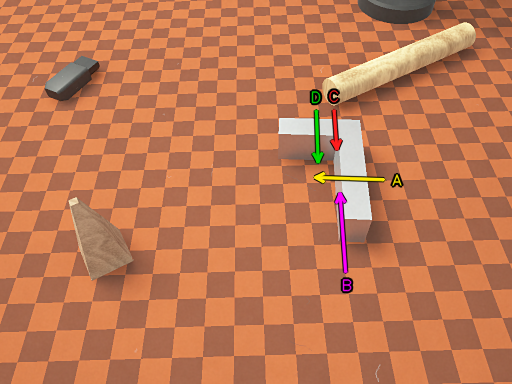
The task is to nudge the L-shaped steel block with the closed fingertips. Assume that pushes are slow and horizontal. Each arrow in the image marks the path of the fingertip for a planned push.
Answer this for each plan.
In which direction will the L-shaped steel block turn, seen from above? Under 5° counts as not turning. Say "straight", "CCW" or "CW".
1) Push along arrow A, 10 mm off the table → CW
